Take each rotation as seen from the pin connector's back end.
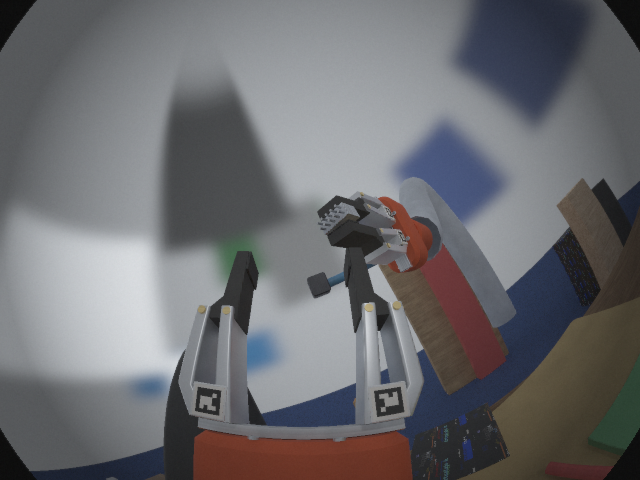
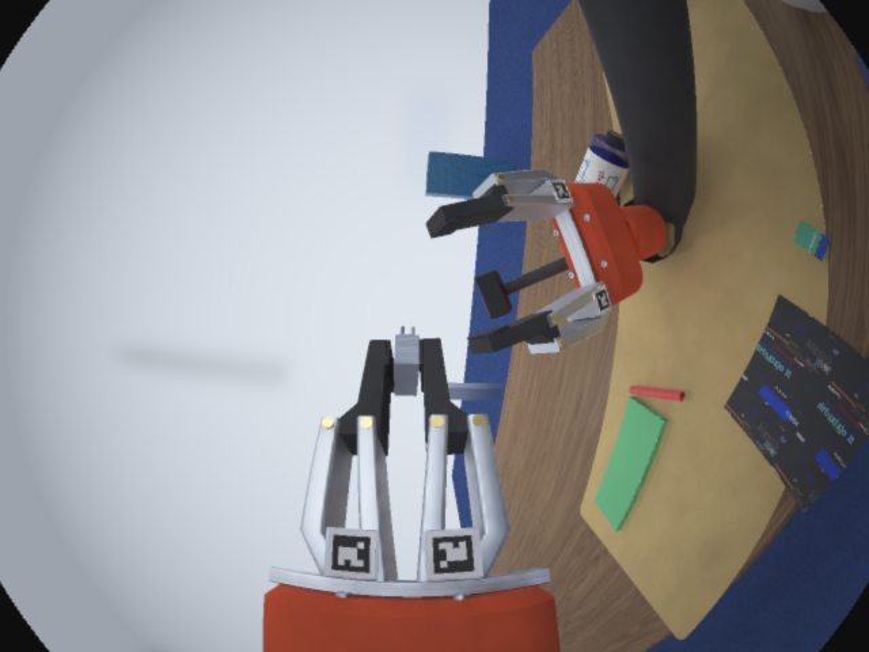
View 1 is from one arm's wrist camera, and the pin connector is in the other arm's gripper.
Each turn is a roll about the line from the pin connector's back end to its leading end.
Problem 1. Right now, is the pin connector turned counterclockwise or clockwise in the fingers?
clockwise
